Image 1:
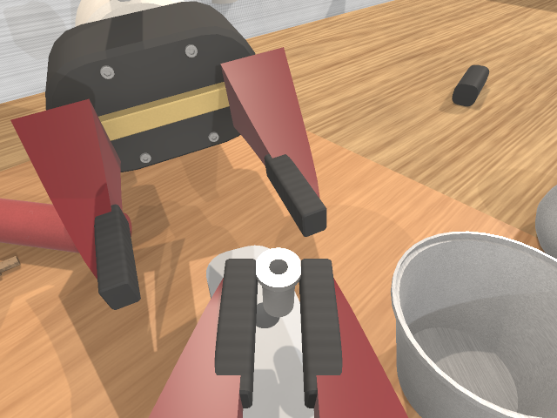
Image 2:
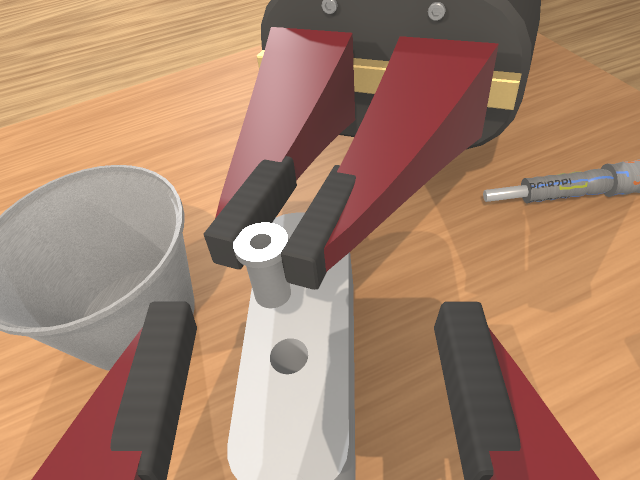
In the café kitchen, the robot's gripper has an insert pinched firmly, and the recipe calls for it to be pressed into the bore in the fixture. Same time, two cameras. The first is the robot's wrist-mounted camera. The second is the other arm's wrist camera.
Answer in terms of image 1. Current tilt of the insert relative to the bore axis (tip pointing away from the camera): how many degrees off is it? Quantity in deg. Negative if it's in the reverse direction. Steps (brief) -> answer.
Tip at (278, 303)
10 mm back along its center line: (278, 283)
If it were straight, that would be at (278, 280)
The difference has a component of 2.8 px nearer to the camera
At about 3.03 px/mm, that's 2.8 / 3.03 = 0.9 mm
Its rear end leans asin(0.9 / 10) = 5° that way, so its tip points further from the camera
Final answer: 5

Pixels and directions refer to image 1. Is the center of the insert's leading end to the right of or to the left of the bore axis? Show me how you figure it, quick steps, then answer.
Tip at (278, 303), bore at (265, 314)
Gap along the axis ≈ 16.6 mm
Pushed straight in, it lands at (278, 334)
Its miss has a component of 13.0 px to the right
Scale that way ≈ 3.12 px/mm
Offset = 13.0 / 3.12 = 4.2 mm
Final answer: Right

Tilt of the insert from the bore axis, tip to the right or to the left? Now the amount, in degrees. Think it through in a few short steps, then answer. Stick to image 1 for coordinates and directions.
Tip at (278, 303)
10 mm back along its center line: (278, 283)
If it were straight, that would be at (278, 280)
The difference has a component of 0.0 px to the right
At about 3.76 px/mm, that's 0.0 / 3.76 = 0.0 mm
Its rear end leans asin(0.0 / 10) = 0° that way
Final answer: 0°

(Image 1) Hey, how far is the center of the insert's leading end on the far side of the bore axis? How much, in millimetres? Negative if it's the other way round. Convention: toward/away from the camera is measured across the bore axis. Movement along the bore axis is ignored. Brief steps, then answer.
Image 1: tip at (278, 303), bore at (265, 314)
Image 2: tip at (273, 293), bore at (288, 355)
Let g be the gap along the axis, d the offset away from image 1's camera, and s the offset to the right in image 1
s ≈ 4.2 mm
In image 1 it looks 3.0 mm out along the axis: 0.55 g + 0.84 d - 0.03 s = 3.0
In image 2 it looks 15.0 mm out along the axis: 0.47 g - 0.68 d + 0.55 s = 15.0
Solving: g = 16.6 mm, d = -7.2 mm
Final answer: -7.2

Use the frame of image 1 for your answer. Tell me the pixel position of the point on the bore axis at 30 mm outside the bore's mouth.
(262, 252)

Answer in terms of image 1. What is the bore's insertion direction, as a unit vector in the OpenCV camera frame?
[0.00, 0.75, 0.66]

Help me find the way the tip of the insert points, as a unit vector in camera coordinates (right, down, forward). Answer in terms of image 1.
[0.00, 0.69, 0.72]

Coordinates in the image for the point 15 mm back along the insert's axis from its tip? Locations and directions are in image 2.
(262, 250)

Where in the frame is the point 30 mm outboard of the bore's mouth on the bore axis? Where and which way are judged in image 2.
(266, 289)

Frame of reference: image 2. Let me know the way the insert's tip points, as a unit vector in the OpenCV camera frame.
[0.09, 0.71, 0.70]

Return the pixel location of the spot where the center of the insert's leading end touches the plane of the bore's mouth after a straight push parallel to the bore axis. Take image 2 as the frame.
(284, 328)

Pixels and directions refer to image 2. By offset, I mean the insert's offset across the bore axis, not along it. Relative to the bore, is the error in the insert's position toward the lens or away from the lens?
Away from the lens

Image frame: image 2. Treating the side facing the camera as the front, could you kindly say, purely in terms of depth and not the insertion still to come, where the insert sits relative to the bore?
Behind it
